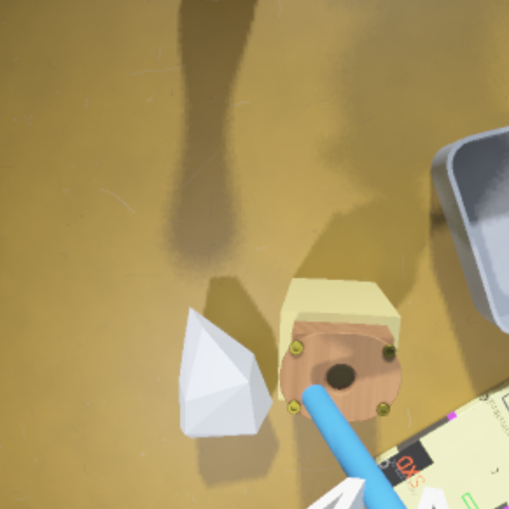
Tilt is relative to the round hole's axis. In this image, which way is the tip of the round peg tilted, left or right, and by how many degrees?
Left, 17 degrees

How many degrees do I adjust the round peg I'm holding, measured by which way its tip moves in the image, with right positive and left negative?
17°

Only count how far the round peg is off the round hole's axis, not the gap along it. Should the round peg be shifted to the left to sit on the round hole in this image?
No

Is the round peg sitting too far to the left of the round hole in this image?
Yes

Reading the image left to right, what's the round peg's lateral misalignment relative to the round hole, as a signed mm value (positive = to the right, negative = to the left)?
-9.3 mm

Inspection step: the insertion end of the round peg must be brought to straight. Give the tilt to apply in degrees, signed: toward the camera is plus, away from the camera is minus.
-14°

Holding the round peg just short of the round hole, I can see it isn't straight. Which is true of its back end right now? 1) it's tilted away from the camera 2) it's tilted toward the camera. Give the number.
1

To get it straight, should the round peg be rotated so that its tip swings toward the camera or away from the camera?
Away from the camera

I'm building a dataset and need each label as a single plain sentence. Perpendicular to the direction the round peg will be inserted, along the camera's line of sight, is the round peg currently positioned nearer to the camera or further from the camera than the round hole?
It is positioned further from the camera.

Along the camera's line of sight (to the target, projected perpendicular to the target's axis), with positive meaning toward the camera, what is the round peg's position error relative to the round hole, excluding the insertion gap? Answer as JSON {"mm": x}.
{"mm": -1.5}

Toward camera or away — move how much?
1.5 mm toward the camera.
